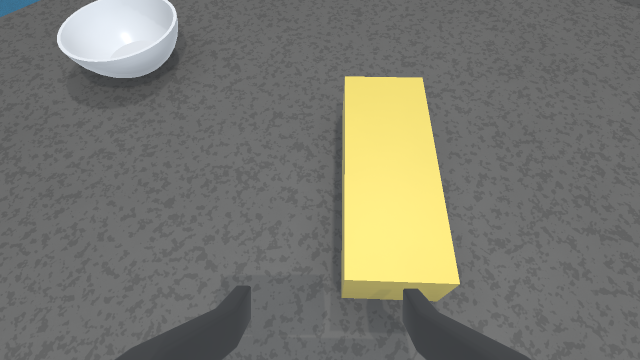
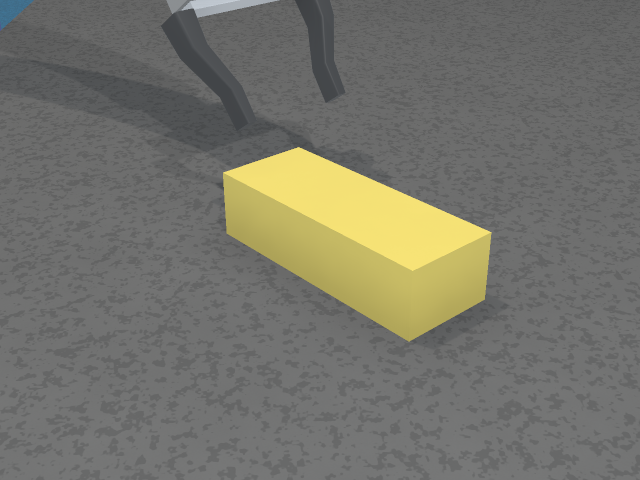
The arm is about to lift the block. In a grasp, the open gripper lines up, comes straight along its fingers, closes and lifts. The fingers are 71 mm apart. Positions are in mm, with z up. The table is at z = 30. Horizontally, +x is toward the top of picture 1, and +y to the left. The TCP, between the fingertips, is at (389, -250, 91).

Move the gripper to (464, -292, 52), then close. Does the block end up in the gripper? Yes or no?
Yes

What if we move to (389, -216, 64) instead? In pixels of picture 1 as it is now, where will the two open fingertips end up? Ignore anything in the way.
(197, 313) and (328, 316)

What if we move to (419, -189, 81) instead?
(149, 249) and (278, 251)

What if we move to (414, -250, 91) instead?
(256, 252) and (396, 254)

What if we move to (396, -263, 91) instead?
(278, 287) and (426, 290)
